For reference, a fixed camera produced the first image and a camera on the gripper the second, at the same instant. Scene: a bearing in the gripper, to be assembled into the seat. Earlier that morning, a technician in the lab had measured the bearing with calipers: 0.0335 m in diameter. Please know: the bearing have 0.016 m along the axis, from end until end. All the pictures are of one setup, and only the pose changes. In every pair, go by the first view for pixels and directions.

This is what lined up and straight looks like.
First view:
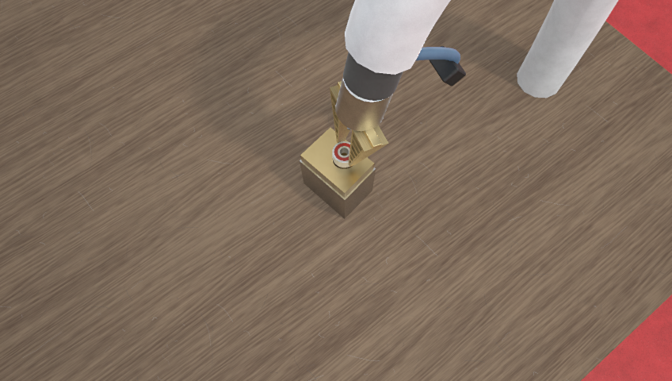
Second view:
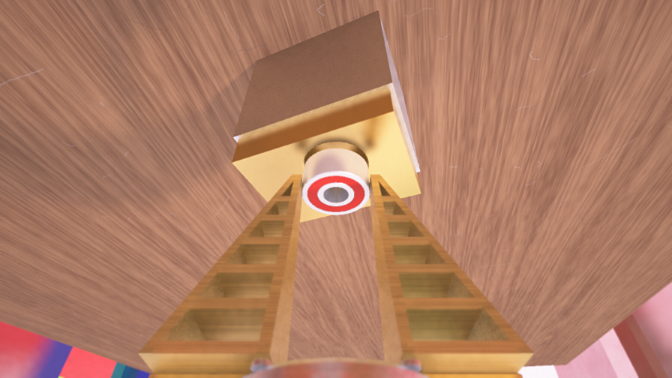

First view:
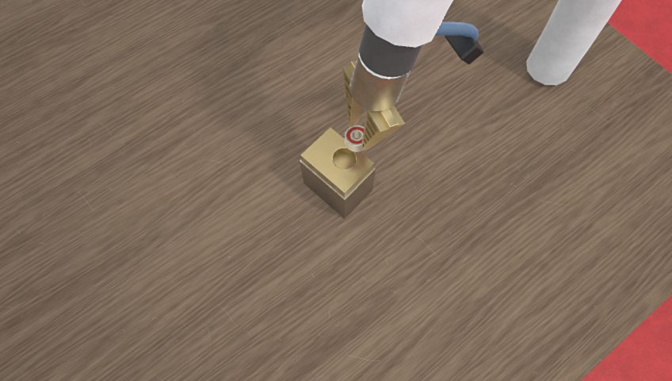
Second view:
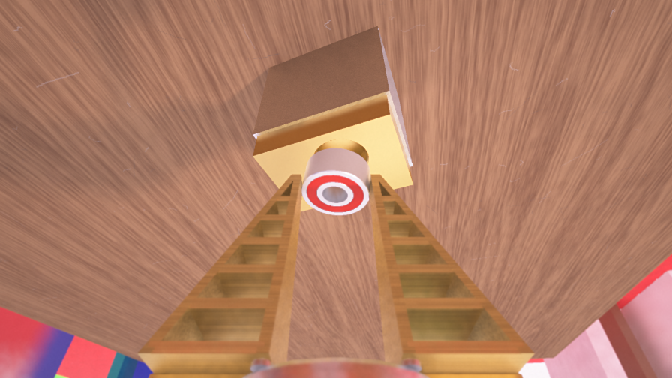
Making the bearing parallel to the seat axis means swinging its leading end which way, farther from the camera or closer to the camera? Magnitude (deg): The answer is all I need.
Farther, 6 deg

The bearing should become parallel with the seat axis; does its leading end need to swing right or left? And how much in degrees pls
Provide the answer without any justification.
Left, 2 deg
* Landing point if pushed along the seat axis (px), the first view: (356,151)
